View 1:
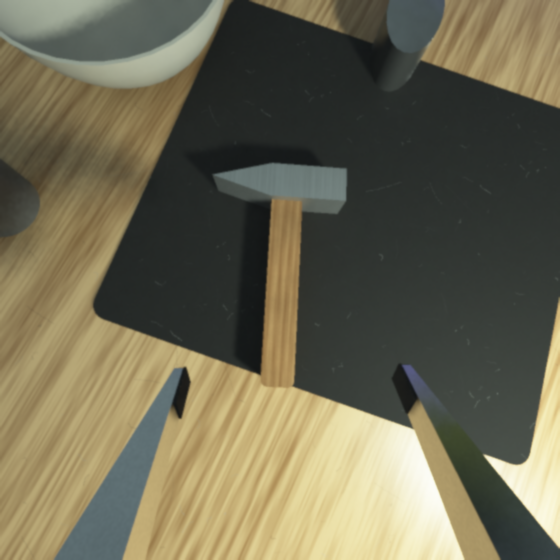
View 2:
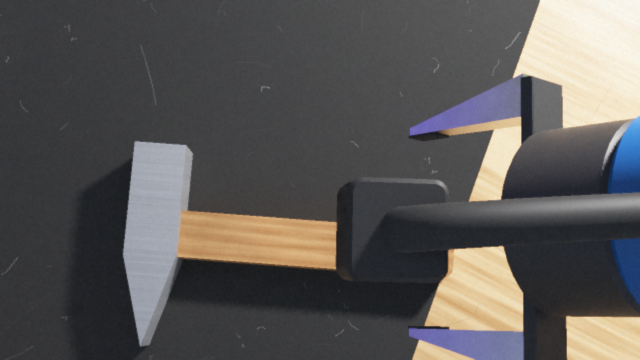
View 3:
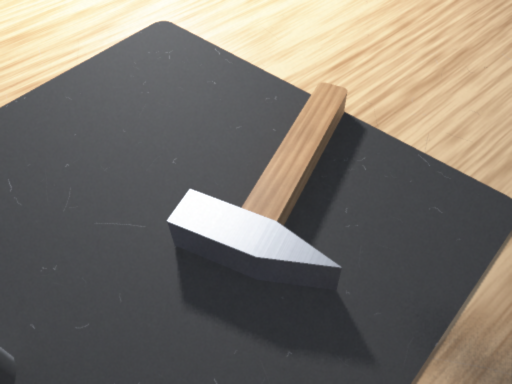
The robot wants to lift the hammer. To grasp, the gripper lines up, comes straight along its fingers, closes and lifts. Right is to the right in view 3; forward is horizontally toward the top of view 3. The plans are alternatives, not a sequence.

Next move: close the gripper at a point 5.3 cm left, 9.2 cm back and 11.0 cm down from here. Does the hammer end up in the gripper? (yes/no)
yes

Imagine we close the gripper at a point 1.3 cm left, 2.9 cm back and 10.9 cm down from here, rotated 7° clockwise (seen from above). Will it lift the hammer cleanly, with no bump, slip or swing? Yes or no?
No

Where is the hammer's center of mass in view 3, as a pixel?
(246, 232)

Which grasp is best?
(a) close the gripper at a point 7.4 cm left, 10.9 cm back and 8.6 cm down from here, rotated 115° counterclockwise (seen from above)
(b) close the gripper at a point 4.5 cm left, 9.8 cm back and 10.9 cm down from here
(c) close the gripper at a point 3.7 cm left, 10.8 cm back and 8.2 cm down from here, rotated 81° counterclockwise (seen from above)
(b)

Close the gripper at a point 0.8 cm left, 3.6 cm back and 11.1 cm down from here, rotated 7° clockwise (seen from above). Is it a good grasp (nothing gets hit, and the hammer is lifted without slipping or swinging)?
No

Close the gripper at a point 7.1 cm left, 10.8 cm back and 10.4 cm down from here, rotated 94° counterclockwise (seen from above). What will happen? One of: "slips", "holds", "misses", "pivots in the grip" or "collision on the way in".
holds

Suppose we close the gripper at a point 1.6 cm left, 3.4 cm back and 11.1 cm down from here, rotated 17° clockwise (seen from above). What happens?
It swings in the fingers, since they grip too far from its center of mass.

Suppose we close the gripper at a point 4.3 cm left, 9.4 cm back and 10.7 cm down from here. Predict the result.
It's held firmly, and lifts cleanly.
